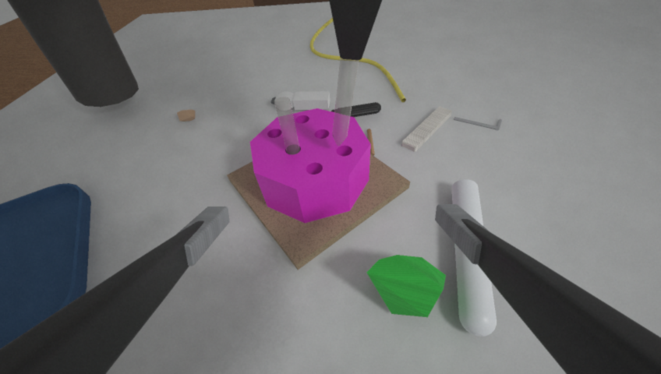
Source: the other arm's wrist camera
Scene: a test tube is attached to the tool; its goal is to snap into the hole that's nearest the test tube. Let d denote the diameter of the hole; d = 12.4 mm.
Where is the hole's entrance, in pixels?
(344, 150)

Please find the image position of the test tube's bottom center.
(338, 144)

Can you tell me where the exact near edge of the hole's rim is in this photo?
(344, 156)

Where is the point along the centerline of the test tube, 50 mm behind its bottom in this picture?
(346, 82)

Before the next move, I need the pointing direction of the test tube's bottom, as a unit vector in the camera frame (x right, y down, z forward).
[-0.07, 0.63, 0.77]

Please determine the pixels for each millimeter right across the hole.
1.3

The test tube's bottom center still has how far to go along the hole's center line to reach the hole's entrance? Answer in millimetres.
9 mm

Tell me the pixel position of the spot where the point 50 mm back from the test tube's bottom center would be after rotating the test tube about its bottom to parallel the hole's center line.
(334, 80)

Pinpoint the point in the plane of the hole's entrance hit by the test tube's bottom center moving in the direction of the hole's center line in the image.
(338, 153)

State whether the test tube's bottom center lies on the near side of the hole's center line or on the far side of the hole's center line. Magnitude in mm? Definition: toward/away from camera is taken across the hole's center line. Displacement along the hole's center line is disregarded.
Near side, 3 mm

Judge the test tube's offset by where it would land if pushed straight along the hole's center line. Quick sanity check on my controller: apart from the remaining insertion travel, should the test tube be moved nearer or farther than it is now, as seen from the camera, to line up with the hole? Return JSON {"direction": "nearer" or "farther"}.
{"direction": "farther"}

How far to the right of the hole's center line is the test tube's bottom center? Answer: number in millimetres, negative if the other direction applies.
-4

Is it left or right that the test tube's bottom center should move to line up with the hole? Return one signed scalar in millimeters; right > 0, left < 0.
4

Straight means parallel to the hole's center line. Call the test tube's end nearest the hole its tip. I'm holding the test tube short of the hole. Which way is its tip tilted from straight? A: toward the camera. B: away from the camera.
B

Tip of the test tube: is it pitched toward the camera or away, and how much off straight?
Away, 2°

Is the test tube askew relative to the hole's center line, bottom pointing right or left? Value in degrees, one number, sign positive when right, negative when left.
-8
